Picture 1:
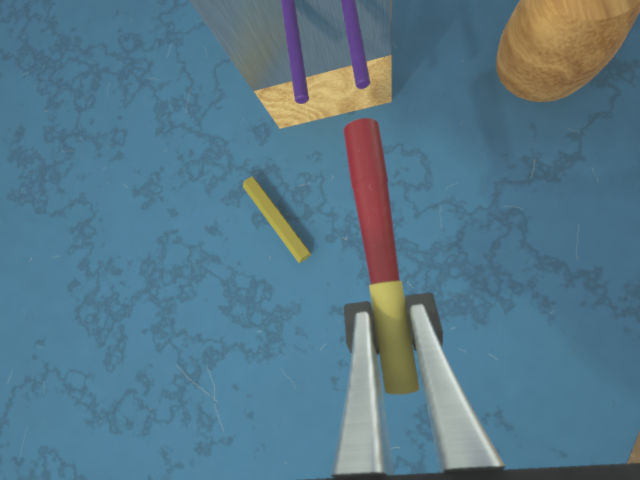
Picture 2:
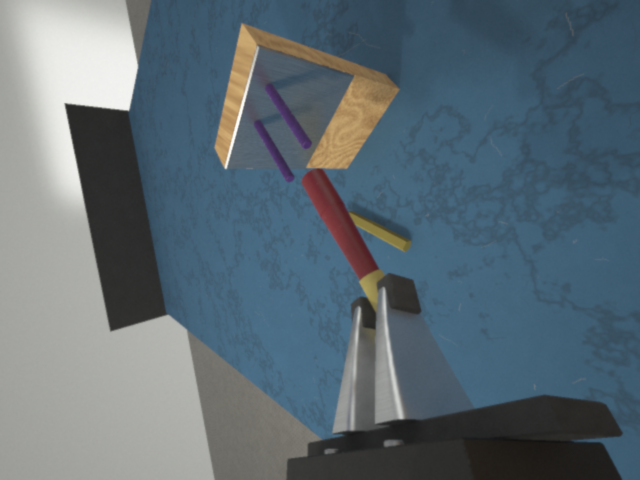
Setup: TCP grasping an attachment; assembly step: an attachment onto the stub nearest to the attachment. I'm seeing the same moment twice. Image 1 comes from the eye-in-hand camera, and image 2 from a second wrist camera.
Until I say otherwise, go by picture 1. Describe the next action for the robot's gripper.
Shift the attachment 3.9 mm right and 6.4 mm away from the camera. Then push it straight on.

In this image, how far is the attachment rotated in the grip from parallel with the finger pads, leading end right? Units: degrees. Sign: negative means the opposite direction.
1
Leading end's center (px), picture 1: [360, 127]
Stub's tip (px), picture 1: [363, 85]
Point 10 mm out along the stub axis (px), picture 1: [367, 106]
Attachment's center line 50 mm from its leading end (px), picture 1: [380, 249]
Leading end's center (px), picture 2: [313, 177]
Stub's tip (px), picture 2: [307, 145]
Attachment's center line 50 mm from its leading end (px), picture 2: [357, 253]
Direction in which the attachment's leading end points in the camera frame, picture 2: [-0.44, -0.81, 0.39]
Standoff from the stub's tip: 21.8 mm
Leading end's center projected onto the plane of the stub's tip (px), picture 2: [295, 150]
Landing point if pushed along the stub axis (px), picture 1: [352, 78]
